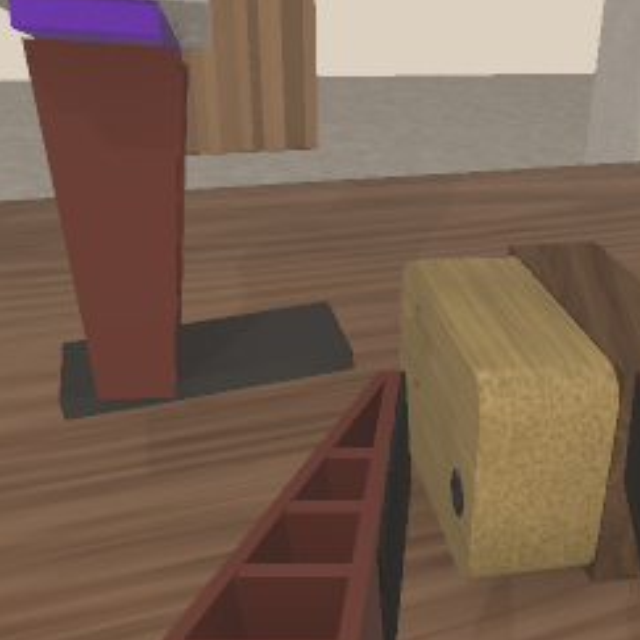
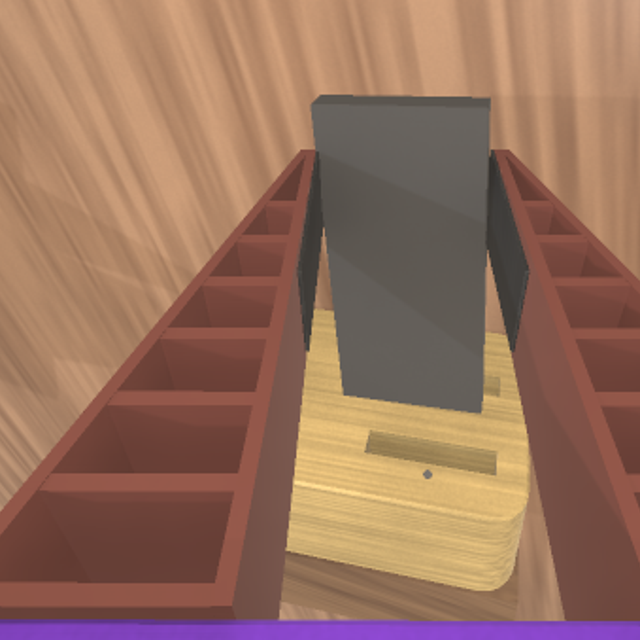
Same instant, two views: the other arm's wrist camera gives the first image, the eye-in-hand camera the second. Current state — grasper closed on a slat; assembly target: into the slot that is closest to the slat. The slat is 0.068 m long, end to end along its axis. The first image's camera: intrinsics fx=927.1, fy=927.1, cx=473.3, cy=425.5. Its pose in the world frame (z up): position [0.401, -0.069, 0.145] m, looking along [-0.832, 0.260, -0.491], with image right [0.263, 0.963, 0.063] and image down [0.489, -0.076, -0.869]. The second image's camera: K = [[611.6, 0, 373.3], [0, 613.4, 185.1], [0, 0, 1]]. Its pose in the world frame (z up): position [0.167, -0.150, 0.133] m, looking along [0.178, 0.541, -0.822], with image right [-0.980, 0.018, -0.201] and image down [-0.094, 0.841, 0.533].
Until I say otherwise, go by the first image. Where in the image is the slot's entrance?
(418, 328)
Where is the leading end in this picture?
(340, 333)
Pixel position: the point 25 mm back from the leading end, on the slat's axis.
(243, 349)
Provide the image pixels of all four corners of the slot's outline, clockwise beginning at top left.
(407, 296), (432, 342), (430, 364), (406, 317)
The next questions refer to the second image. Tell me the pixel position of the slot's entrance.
(430, 452)
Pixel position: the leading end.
(412, 395)
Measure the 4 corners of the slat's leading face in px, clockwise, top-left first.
(349, 378), (483, 395), (481, 414), (343, 396)
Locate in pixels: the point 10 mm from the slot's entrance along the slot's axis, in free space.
(432, 425)
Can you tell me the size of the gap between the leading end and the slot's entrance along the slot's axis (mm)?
22
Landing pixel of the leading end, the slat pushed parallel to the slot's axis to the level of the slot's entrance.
(411, 455)
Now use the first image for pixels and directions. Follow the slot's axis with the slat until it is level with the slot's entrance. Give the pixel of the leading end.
(422, 329)
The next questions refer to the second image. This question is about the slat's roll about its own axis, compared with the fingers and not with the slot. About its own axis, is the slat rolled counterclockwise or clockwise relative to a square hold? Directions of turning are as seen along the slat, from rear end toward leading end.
Clockwise
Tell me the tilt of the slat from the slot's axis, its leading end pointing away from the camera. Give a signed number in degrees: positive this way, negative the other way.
-6.0
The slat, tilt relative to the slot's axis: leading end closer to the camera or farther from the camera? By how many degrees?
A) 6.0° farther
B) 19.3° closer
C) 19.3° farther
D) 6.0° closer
D
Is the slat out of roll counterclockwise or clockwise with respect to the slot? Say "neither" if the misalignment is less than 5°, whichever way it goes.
neither
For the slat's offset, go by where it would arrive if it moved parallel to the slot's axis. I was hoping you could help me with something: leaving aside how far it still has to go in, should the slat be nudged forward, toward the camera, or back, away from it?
back
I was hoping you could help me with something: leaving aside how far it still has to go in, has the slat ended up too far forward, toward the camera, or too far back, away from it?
forward
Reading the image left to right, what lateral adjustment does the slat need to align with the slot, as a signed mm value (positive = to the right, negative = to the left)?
+5 mm
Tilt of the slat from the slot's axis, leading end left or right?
Right
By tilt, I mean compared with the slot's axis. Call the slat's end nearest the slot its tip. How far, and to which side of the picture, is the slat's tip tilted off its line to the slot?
3.2° to the right
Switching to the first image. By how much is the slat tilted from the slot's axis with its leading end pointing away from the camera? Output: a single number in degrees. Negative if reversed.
1.1
